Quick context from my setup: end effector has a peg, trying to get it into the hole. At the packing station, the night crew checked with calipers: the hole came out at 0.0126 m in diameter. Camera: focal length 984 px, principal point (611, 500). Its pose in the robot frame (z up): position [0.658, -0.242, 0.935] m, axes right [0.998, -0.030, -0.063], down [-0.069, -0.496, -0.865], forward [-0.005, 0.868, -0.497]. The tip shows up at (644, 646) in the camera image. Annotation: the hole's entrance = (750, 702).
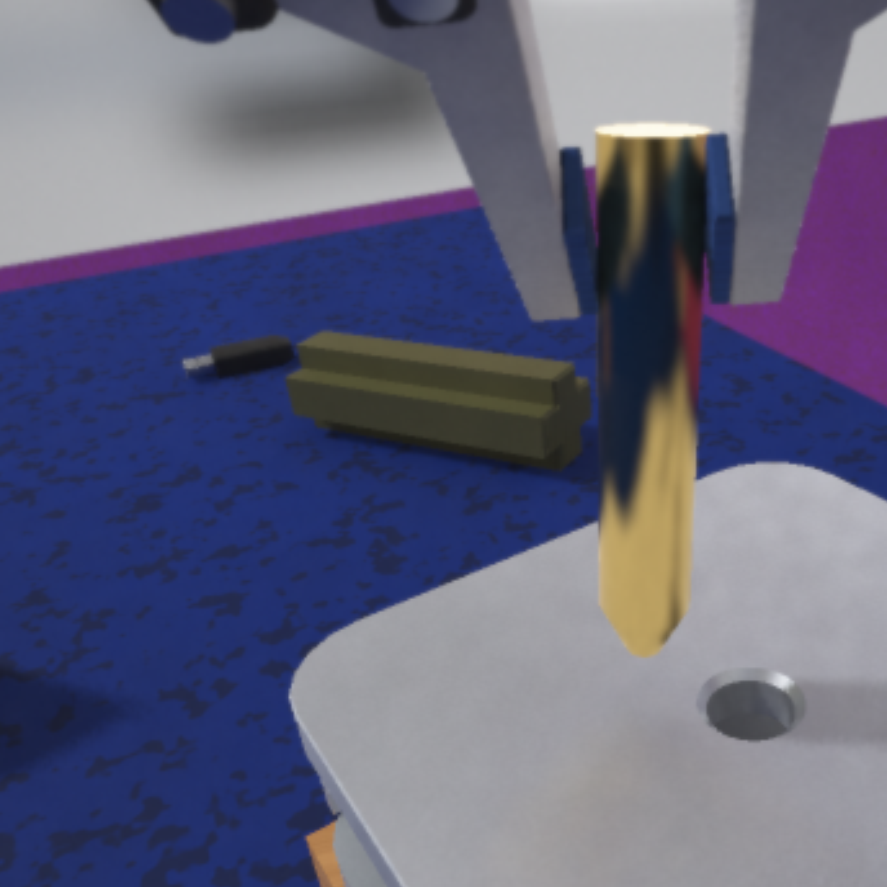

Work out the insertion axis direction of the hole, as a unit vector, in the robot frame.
[0.00, 0.00, -1.00]
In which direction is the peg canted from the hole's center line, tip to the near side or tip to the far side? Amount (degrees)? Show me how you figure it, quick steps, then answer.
If it were straight, the peg would be seen about 52° from end-on
It's seen about 55° from end-on
Its rear end leans 55 - 52 = 3° to the far side, so its tip points to the near side
Answer: 3° to the near side
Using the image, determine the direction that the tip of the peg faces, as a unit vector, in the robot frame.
[-0.06, -0.06, -1.00]
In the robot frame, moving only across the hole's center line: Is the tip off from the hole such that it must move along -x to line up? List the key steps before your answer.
Move right ≈ 14.7 mm, along [1.00, -0.09, 0.00]
Move to the far side ≈ -0.6 mm, along [0.09, 1.00, 0.00]
x: 14.7 × 1.0 + -0.6 × 0.09 = 14.6 mm
Answer: No
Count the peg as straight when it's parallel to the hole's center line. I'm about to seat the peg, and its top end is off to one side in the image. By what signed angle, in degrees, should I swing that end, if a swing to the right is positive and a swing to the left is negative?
-3°
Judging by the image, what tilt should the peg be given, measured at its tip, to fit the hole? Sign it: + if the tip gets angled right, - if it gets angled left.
3°
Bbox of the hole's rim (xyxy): [706, 673, 795, 733]
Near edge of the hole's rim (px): (753, 733)
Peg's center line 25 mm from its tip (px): (646, 483)
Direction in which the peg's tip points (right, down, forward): [0.00, 0.89, 0.45]
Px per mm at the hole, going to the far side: 4.8
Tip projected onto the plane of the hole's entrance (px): (647, 700)
